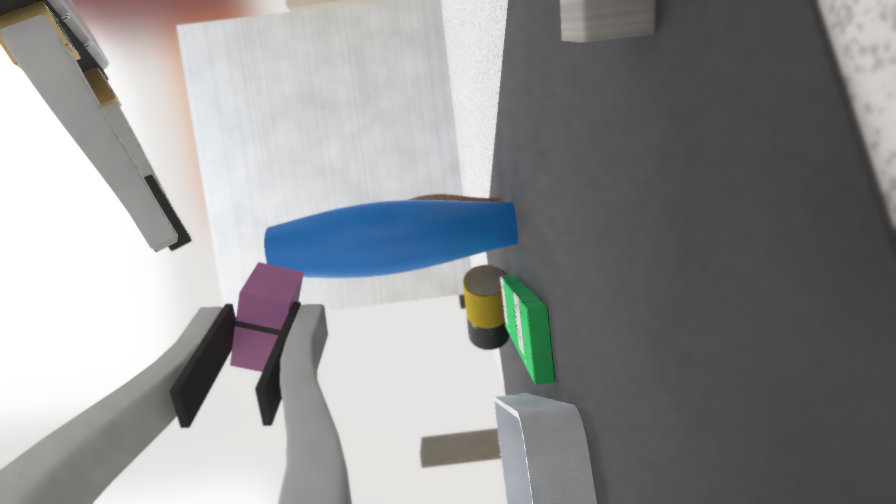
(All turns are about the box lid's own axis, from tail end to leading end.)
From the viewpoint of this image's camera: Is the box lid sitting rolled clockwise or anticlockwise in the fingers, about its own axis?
Clockwise

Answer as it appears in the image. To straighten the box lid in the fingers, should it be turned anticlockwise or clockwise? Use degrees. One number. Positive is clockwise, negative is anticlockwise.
-17

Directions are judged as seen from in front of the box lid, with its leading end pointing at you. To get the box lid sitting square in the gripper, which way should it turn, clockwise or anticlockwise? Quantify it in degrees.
17 degrees clockwise

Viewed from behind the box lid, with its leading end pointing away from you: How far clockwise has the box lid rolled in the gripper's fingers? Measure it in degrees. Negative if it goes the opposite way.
+17
